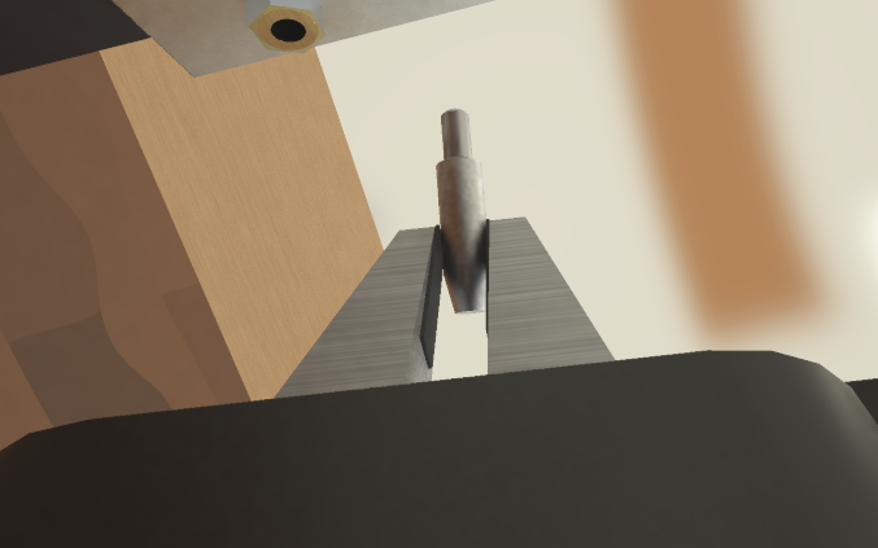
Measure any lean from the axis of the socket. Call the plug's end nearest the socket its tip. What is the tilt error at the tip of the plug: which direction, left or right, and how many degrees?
Right, 8°
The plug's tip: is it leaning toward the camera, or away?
toward
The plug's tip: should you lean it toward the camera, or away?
away
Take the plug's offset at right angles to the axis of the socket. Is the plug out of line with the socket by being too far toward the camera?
No
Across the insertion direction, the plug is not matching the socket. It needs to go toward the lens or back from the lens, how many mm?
Toward the lens, 11.2 mm.
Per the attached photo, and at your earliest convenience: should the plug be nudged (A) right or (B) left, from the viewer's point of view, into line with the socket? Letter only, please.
B
